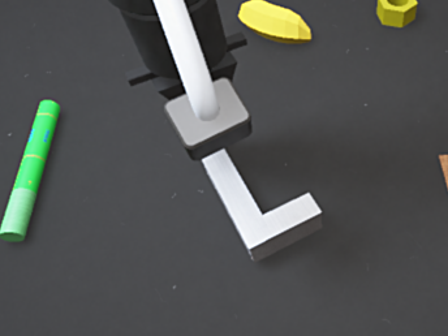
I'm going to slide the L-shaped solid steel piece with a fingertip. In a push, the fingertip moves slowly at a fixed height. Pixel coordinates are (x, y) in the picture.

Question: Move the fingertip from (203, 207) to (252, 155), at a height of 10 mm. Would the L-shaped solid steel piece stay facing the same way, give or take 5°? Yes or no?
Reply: No
